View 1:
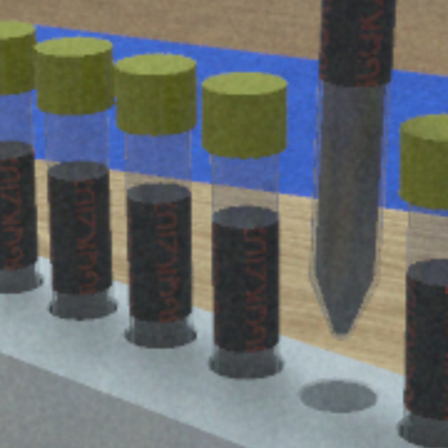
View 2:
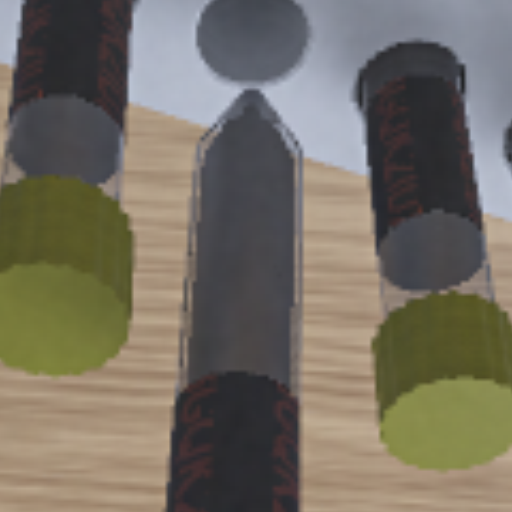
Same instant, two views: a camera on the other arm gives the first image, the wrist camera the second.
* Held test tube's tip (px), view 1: (341, 336)
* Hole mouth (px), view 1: (338, 394)
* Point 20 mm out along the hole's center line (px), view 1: (340, 269)
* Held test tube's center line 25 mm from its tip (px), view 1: (349, 176)
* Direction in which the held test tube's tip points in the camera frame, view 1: [-0.02, 0.95, 0.32]
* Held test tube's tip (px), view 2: (251, 99)
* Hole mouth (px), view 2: (252, 38)
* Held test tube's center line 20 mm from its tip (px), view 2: (245, 242)
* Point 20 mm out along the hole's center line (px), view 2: (255, 172)
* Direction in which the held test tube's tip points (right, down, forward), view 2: [0.04, -0.82, 0.57]
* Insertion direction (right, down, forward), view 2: [0.00, -0.83, 0.56]
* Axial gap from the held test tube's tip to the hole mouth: 9.3 mm
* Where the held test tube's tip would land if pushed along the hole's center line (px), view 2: (250, 40)
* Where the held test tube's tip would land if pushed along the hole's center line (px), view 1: (340, 394)

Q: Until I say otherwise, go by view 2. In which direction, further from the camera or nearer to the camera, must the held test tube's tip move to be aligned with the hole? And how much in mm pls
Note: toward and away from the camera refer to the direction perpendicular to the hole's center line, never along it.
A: Nearer, 0.2 mm

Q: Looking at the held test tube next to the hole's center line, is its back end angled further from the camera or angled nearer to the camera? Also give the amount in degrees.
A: Nearer, 0.7°

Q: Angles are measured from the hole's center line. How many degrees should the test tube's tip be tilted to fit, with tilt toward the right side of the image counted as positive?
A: -2.5°

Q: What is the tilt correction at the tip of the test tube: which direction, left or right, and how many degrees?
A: Left, 2.5°
